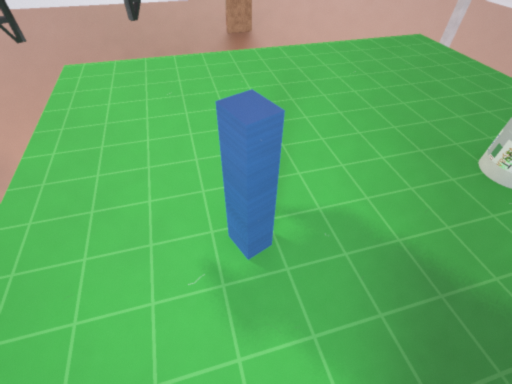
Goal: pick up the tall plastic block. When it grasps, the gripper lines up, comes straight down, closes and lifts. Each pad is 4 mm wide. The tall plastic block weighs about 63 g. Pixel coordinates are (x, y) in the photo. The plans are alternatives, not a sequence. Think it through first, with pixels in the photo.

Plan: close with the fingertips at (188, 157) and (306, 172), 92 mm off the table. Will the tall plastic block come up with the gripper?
Way in: clear.
The fingers overlap it by 24 mm from their tips.
They meet a corner or a slope.
That's too steep for friction to hold.
Answer: No.

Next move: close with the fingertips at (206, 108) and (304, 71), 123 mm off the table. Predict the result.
Way in: clear.
Between the pads: nothing. They close 8 mm short of it.
Answer: The fingers miss it, and close on air.

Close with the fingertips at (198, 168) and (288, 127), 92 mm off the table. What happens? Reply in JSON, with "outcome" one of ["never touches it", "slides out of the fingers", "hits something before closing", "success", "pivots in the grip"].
Way in: clear.
The fingers overlap it by 23 mm from their tips.
Width at the pads: 22 mm
Once gripped, the pads press on it head-on.
Weight: about 63 g
Center of mass: (249, 188), 1 mm horizontally from the middle of where it's gripped
The pads can hold that.
Answer: {"outcome": "success"}

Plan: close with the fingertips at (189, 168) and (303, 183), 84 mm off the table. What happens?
Way in: clear.
The fingers overlap it by 31 mm from their tips.
They meet a corner or a slope.
That's too steep for friction to hold.
Answer: It slips out as the fingers close.

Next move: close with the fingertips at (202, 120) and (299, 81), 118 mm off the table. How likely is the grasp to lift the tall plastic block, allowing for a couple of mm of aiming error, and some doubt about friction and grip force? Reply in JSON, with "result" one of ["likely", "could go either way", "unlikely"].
Way in: clear.
Between the pads: nothing. They close 3 mm short of it.
Answer: {"result": "unlikely"}
